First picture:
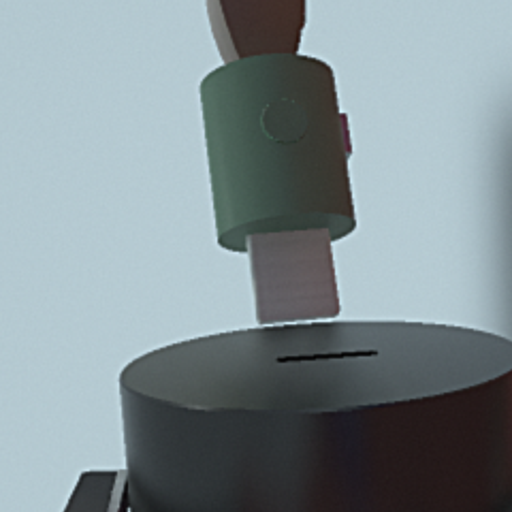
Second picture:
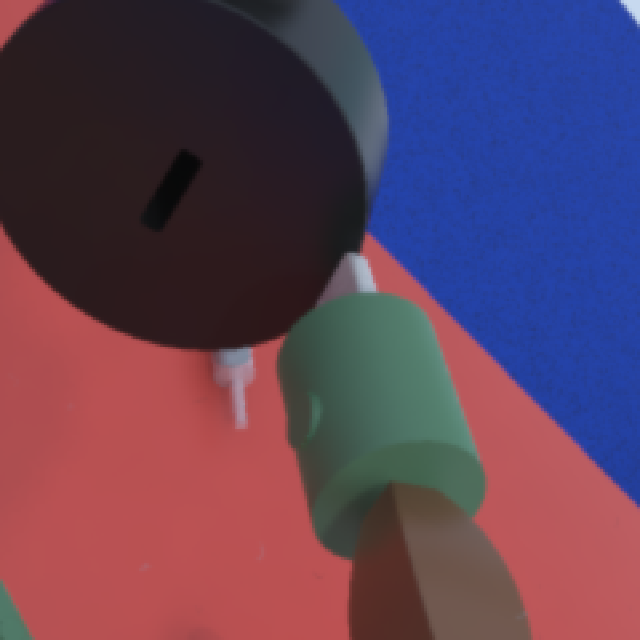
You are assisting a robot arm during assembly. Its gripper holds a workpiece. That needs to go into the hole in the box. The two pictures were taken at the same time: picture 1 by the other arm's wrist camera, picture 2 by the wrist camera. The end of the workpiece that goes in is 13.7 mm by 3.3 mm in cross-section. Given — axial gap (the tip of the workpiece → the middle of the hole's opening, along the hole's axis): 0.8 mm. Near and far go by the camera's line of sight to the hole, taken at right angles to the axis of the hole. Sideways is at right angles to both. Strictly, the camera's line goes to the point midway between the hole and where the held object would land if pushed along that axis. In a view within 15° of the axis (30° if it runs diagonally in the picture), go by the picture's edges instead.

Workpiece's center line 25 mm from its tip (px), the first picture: (279, 173)
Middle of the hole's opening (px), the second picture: (170, 191)
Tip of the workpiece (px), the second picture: (336, 289)
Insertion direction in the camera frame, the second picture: [0.08, -0.65, 0.75]
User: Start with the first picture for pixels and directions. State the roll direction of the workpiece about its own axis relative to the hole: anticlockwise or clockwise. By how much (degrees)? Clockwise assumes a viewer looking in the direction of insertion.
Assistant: 6° anticlockwise
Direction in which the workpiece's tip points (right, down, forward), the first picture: [0.14, 0.97, -0.21]
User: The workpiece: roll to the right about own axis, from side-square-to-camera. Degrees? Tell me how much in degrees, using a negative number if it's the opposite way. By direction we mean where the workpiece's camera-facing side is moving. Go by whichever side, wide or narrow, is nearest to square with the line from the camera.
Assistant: 10
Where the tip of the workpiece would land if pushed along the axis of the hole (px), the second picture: (337, 286)
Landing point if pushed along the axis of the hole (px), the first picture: (299, 324)
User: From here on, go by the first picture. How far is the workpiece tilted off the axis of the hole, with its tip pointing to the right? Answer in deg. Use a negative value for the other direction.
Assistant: 5
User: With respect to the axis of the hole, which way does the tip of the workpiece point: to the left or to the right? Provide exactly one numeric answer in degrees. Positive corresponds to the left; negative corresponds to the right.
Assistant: -5
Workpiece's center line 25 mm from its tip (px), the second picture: (372, 411)
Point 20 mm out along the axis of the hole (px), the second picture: (130, 265)
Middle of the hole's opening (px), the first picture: (327, 356)
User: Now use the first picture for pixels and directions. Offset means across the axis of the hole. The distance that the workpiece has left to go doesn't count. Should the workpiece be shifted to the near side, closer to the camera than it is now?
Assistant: Yes
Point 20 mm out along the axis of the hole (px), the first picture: (319, 209)
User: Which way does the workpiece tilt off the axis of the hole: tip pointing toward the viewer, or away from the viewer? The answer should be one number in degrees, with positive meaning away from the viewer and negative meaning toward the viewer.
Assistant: -21
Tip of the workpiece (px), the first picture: (298, 319)
